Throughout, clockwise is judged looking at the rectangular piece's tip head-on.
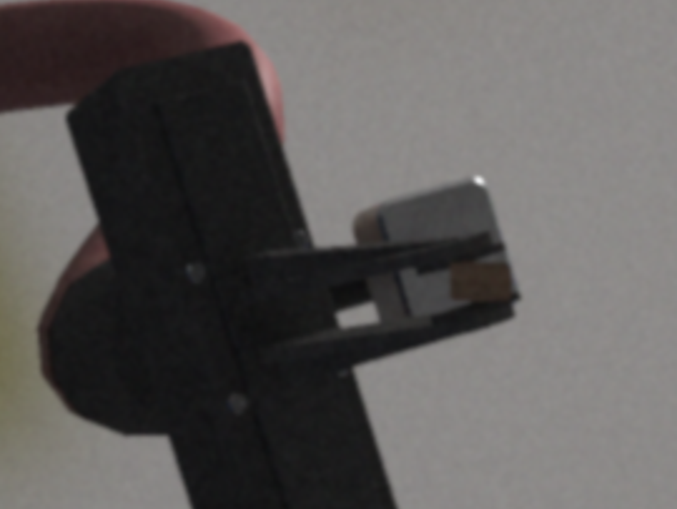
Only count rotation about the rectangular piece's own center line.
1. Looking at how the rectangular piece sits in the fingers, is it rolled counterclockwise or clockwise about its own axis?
Clockwise
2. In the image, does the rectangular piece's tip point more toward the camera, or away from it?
Toward
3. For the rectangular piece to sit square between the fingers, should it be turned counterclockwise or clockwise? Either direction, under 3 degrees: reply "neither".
Counterclockwise
